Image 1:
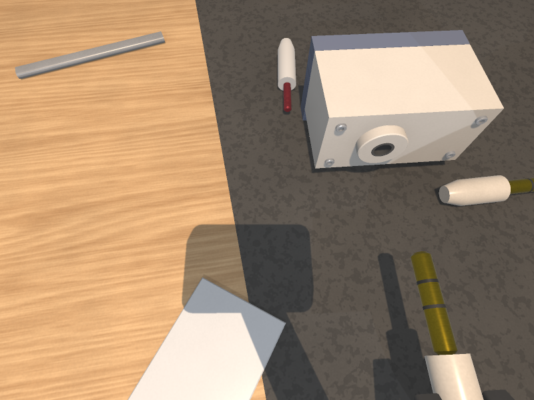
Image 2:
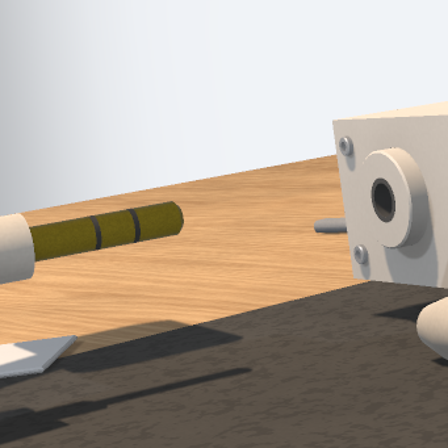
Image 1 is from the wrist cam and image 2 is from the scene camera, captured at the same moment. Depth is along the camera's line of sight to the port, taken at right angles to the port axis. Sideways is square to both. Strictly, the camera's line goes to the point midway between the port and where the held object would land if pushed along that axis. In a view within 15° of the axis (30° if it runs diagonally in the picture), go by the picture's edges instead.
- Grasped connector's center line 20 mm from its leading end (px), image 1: (436, 317)
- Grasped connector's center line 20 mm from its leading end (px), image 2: (76, 236)
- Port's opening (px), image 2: (383, 200)
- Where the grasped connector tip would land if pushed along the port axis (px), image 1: (386, 143)
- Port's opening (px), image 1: (382, 149)
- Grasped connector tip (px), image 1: (419, 253)
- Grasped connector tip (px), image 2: (178, 217)
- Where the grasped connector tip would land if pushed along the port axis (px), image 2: (380, 179)
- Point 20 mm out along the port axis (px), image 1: (395, 194)
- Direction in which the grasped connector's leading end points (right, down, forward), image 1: [-0.04, -0.89, 0.45]
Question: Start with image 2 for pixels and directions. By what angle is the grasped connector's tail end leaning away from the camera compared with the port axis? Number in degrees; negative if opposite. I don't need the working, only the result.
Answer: 2
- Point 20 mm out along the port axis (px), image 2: (295, 217)
